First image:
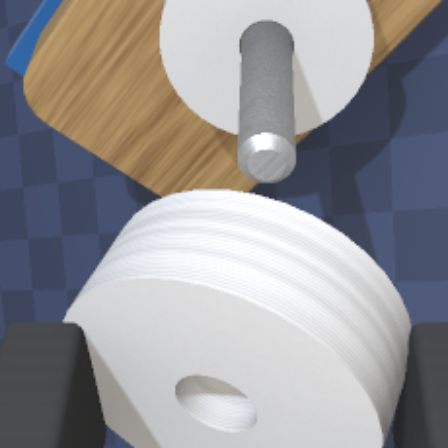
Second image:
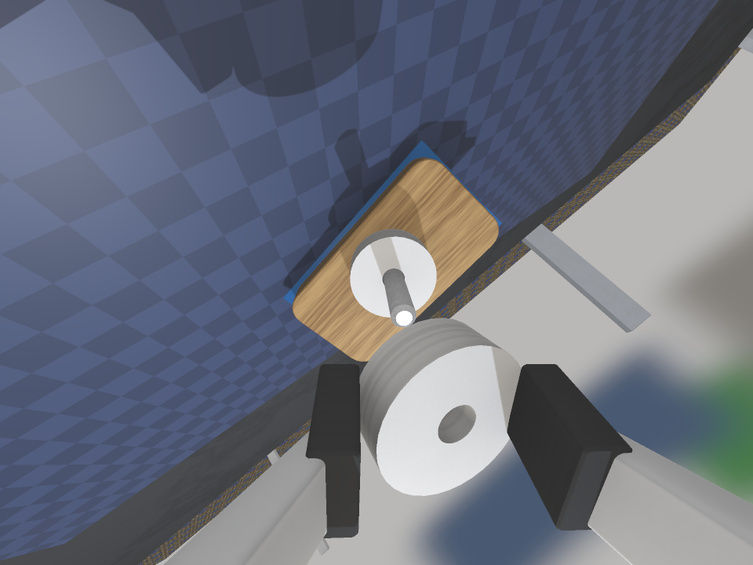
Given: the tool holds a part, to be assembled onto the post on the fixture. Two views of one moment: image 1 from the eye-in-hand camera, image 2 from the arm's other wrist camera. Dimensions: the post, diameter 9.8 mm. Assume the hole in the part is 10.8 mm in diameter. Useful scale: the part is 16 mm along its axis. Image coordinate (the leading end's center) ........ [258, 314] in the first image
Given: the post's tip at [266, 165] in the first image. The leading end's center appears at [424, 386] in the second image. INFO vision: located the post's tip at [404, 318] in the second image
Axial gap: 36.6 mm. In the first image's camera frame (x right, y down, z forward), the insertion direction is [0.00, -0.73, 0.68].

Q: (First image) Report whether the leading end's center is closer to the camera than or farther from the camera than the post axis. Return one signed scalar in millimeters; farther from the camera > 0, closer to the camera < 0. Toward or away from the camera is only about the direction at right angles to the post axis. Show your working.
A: The first image: leading end at [258, 314], post at [266, 165]
The second image: leading end at [424, 386], post at [404, 318]
Let g be the gap along the axis, d the offset away from the first image's camera, and s the offset to the right in the first image
s ≈ -1.0 mm
In the first image it looks 19.5 mm out along the axis: 0.57 g + 0.82 d + 0.01 s = 19.5
In the second image it looks 19.7 mm out along the axis: 0.49 g - 0.83 d - 0.26 s = 19.7
Solving: g = 36.7 mm, d = -1.7 mm
Answer: -1.7
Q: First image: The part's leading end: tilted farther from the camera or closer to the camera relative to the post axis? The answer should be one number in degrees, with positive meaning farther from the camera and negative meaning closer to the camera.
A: -4
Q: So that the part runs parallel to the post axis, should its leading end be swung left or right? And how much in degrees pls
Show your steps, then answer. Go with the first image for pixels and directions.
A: Leading end at [258, 314]
10 mm back along its center line: [232, 370]
If it were straight, that would be at [258, 371]
The difference has a component of 26.4 px left
At about 7.96 px/mm, that's 26.4 / 7.96 = 3.3 mm
Its back end leans asin(3.3 / 10) = 19° that way, so its leading end points right
Answer: Left, 19°
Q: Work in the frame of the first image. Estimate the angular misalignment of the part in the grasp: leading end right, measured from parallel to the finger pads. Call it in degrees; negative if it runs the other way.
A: 19
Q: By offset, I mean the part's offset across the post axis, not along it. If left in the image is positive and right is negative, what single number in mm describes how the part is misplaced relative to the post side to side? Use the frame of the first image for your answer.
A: +1.0 mm
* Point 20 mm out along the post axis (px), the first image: [266, 244]
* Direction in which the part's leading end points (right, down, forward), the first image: [0.33, -0.73, 0.60]
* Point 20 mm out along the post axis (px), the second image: [412, 348]
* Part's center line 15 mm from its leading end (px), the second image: [456, 422]
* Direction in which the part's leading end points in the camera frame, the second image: [-0.38, -0.31, 0.87]
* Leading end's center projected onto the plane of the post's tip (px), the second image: [406, 322]
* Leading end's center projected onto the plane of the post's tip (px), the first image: [260, 156]
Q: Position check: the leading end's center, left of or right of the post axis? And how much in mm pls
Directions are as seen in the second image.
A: Right, 0.5 mm
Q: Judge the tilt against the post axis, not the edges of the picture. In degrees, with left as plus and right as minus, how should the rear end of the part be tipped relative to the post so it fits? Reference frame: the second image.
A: +20°
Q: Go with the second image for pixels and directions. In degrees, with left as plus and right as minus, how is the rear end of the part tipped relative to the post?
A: -20°
